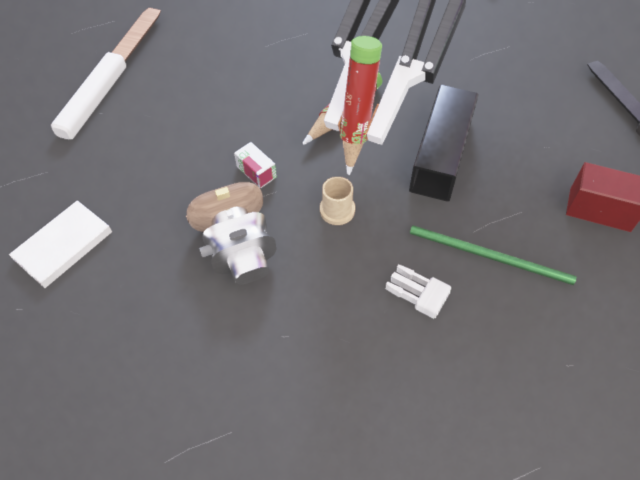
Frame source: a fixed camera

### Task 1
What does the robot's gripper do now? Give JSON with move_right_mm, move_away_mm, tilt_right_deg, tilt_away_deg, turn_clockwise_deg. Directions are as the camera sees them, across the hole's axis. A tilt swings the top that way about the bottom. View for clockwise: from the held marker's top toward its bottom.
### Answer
{"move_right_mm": -7.0, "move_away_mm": 2.0, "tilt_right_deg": -5, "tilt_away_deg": -14, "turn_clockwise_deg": 0}
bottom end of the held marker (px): [348, 173]
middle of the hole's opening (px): [337, 188]
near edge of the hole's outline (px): [337, 199]
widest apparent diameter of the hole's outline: 27 px
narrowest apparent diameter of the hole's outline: 21 px
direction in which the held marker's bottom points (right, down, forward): [-0.08, 0.72, 0.68]
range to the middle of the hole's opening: 41.9 cm
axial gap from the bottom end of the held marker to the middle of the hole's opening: 18.6 mm
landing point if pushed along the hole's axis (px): [348, 191]
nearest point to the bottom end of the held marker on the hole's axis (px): [337, 171]
